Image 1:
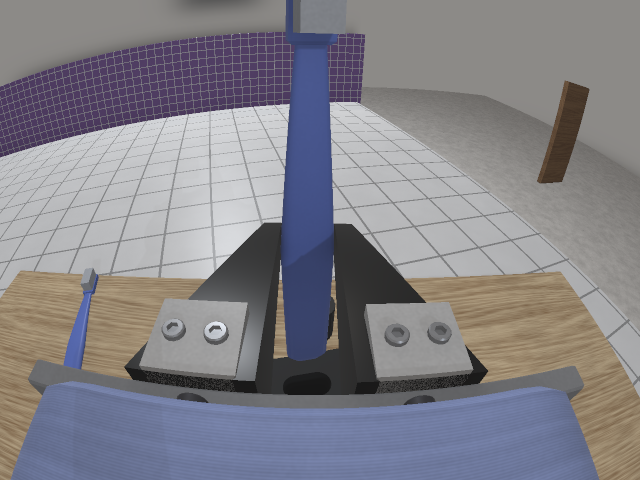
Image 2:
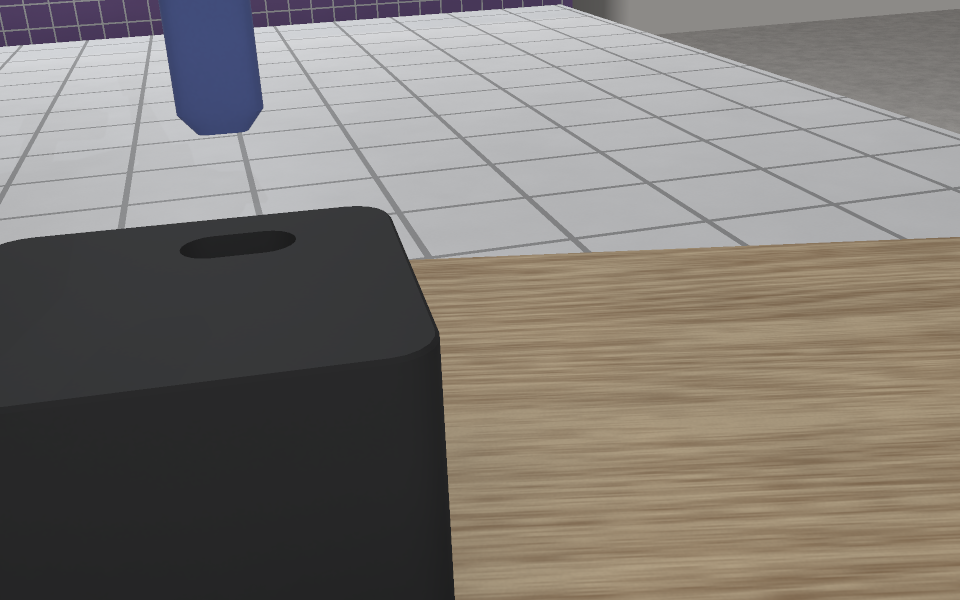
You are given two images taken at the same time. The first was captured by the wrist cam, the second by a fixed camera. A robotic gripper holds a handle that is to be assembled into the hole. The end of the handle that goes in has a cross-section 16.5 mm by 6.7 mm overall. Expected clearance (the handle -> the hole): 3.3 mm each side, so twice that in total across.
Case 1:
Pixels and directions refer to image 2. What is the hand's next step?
It's lined up and straight, so guide it straight in.

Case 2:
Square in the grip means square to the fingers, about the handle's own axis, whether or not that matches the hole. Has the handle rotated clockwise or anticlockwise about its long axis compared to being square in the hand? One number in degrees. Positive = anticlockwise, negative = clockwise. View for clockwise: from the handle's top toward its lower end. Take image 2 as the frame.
12

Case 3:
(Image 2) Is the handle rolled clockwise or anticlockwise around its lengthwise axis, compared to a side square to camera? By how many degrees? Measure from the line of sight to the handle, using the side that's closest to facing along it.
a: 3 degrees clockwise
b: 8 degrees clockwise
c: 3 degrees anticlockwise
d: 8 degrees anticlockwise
a
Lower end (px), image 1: (306, 356)
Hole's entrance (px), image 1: (307, 385)
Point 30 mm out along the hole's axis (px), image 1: (307, 350)
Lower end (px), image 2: (223, 131)
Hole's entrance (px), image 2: (238, 244)
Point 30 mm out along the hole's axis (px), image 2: (217, 96)
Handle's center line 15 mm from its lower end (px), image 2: (212, 53)
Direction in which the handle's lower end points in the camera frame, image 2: [0.04, 0.92, 0.40]
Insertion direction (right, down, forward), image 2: [0.04, 0.92, 0.40]
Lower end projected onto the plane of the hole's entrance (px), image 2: (238, 240)
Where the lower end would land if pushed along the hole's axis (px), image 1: (306, 381)

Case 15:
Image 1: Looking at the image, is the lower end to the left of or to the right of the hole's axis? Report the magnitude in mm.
0 mm
